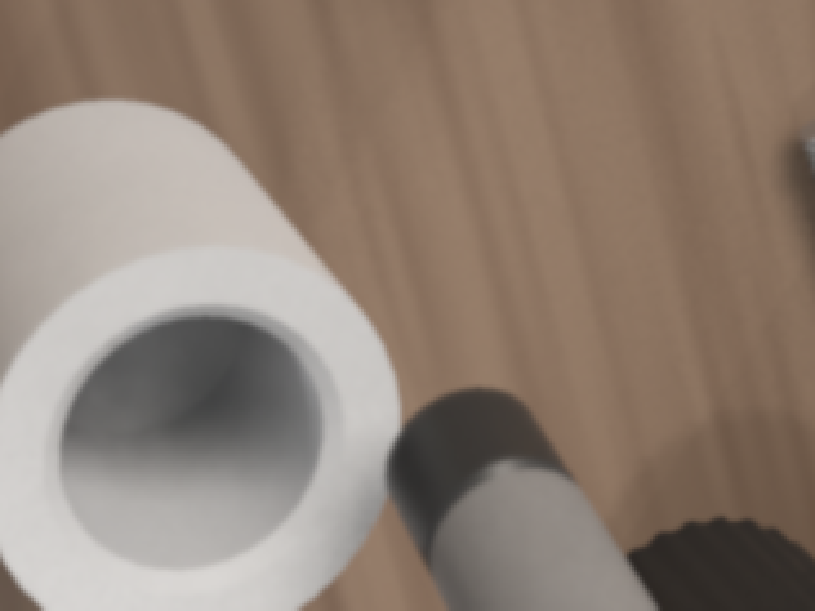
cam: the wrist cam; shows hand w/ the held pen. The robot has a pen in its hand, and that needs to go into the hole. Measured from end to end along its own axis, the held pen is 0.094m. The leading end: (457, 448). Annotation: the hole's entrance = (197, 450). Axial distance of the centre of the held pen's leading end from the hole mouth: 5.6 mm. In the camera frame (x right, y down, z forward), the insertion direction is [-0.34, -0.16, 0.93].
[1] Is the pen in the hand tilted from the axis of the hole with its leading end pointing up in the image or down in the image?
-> Up
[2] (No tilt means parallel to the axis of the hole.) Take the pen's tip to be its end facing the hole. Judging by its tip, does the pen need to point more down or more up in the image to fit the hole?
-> down
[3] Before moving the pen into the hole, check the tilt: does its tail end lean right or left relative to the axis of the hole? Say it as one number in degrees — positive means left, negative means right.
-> -1
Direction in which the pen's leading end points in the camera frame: [-0.35, -0.35, 0.87]
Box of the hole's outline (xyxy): [61, 321, 327, 577]
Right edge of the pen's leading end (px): (517, 439)
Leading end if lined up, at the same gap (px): (217, 488)
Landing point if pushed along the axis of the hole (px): (429, 413)
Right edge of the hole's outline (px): (327, 432)
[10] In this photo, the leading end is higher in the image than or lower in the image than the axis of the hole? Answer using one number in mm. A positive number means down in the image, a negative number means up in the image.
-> 0
